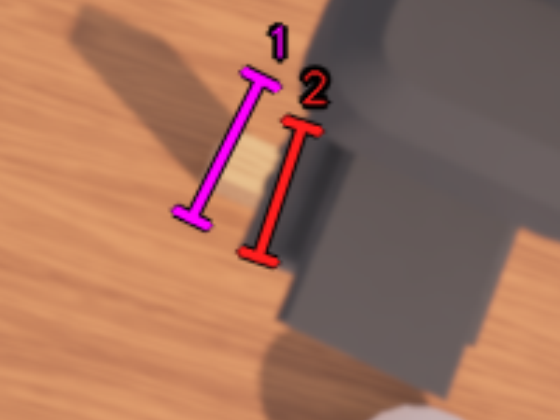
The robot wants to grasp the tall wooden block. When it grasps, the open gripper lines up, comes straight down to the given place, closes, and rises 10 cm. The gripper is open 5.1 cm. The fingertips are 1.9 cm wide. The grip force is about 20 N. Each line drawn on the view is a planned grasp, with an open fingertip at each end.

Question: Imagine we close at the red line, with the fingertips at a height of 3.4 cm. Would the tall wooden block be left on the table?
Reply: No.
